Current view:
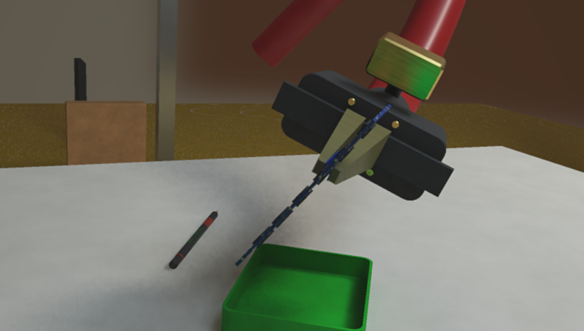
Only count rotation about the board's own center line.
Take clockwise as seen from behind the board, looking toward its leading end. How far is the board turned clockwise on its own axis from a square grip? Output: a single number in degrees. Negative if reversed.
-16
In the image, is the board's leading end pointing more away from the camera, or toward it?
toward
